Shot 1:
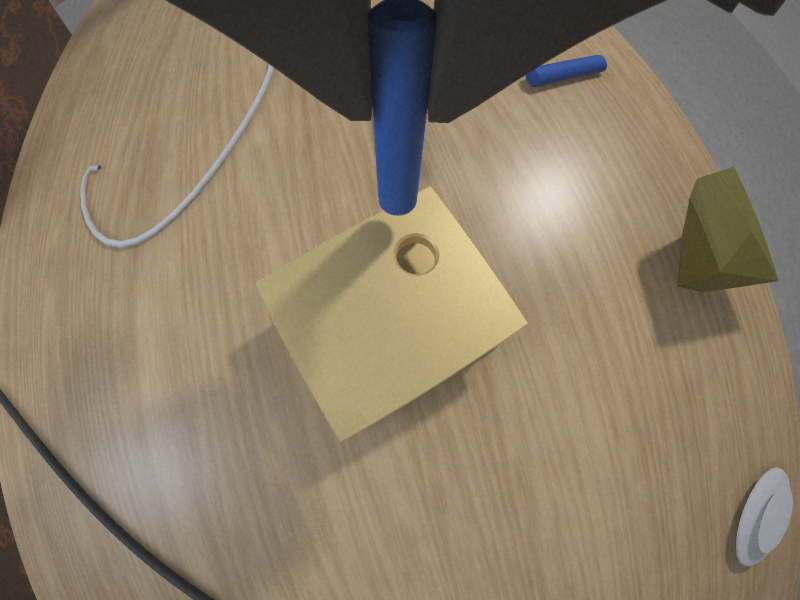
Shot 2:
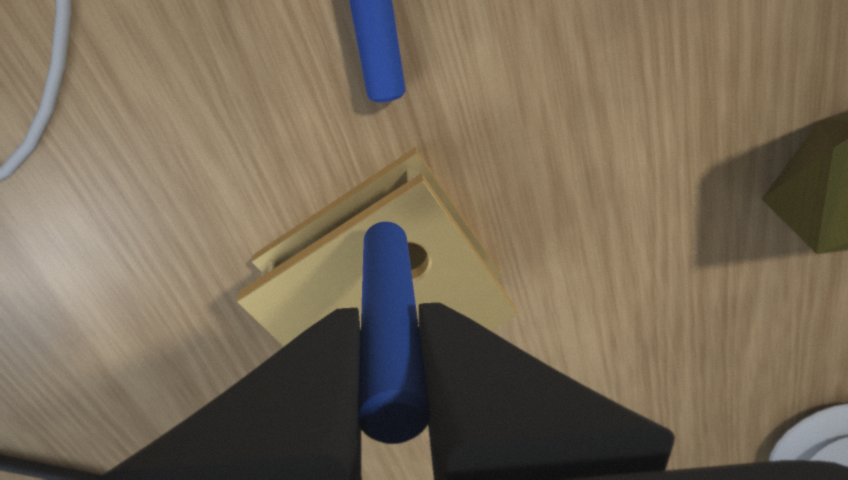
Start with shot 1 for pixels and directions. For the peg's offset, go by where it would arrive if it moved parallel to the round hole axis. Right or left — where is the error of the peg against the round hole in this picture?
Left
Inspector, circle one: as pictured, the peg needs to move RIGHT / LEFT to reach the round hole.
Right
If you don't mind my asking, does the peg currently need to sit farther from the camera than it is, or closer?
closer
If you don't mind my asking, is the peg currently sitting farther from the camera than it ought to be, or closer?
farther
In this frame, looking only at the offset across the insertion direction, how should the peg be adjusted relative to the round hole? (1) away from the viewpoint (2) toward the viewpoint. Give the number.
2
